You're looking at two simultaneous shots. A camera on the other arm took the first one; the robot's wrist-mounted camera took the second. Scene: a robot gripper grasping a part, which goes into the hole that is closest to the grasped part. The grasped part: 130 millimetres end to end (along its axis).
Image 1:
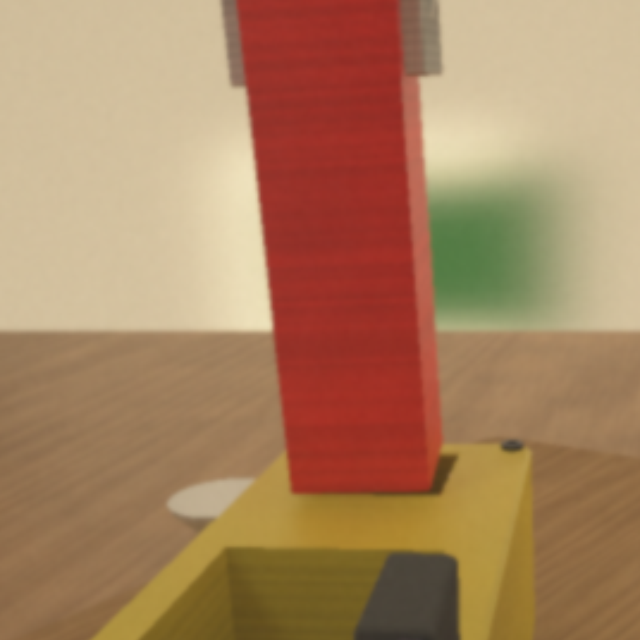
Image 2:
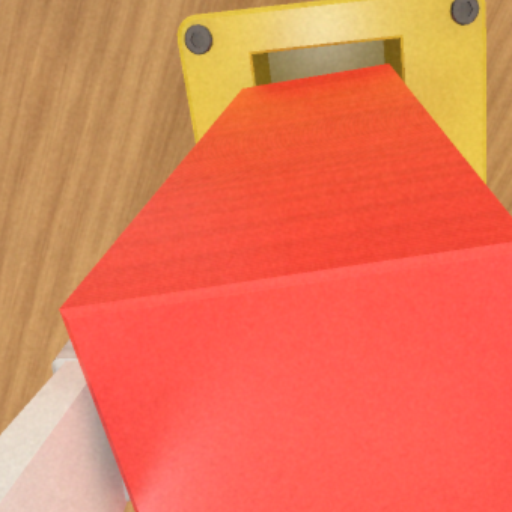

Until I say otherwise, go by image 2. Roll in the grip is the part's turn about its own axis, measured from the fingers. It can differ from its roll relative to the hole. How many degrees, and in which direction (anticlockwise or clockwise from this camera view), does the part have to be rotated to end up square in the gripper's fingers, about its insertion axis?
9°, clockwise
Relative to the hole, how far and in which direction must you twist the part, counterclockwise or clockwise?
Twist it 3° clockwise.
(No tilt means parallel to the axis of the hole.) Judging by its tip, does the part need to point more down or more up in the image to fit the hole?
down
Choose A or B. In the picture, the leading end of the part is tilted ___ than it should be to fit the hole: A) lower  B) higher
B
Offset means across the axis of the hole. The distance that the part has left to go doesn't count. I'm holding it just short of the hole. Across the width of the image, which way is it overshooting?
To the left.
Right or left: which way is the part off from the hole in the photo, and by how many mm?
Left, 1.6 mm
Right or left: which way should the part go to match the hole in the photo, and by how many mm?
Right, 1.6 mm
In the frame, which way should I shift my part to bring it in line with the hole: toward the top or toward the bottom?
top
